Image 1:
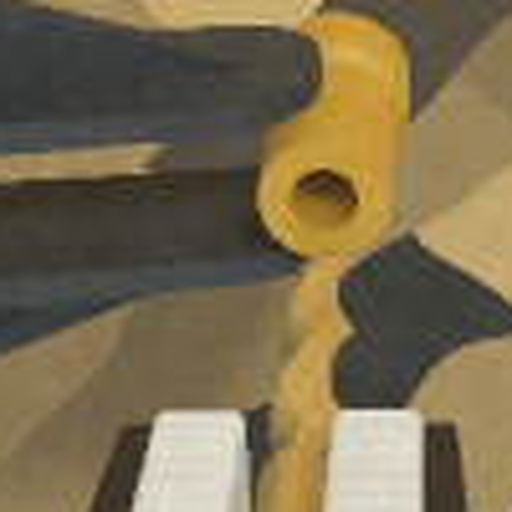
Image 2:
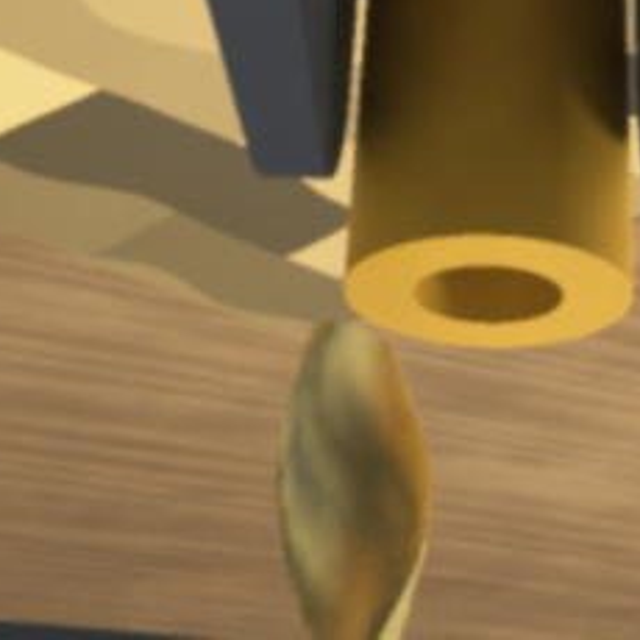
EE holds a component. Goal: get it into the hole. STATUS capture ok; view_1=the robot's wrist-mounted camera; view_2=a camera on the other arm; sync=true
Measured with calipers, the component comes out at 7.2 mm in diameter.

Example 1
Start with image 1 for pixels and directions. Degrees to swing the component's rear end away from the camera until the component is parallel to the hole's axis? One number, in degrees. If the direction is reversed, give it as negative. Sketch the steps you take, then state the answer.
If it were straight, the component would be seen about 30° from end-on
It's seen about 26° from end-on
Its rear end leans 30 - 26 = 4° nearer to the camera, so its leading end points further from the camera
So: +4
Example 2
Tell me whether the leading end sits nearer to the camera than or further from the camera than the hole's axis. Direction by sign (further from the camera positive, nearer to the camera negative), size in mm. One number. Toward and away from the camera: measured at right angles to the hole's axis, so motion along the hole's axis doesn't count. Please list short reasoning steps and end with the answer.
Image 1: leading end at x=325, y=264, hole at x=324, y=200
Image 2: leading end at x=354, y=345, hole at x=488, y=295
Let g be the gap along the axis, d the offset away from image 1's camera, and s the offset to the right in image 1
s ≈ 0.9 mm
In image 1 it looks 7.0 mm out along the axis: 0.47 g + 0.88 d = 7.0
In image 2 it looks 2.5 mm out along the axis: 0.93 g - 0.09 d + 0.37 s = 2.5
Solving: g = 2.9 mm, d = 6.4 mm
So: +6.4
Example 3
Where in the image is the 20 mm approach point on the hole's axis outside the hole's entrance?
x=312, y=294
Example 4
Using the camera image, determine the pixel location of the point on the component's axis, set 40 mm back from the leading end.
x=303, y=457
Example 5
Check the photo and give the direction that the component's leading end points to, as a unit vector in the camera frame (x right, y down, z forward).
[-0.01, -0.45, 0.89]
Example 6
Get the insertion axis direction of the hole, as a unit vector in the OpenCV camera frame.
[0.00, -0.52, 0.86]
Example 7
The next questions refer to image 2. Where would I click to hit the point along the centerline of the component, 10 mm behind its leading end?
x=355, y=559
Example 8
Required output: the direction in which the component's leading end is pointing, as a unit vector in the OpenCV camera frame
[-0.05, -0.85, 0.53]
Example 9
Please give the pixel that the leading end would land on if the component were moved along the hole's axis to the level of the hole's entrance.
x=359, y=287
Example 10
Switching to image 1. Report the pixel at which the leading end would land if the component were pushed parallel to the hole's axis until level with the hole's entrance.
x=326, y=251
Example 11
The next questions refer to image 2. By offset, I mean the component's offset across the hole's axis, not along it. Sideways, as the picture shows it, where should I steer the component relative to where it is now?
Further right
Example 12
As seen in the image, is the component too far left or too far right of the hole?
Too far left
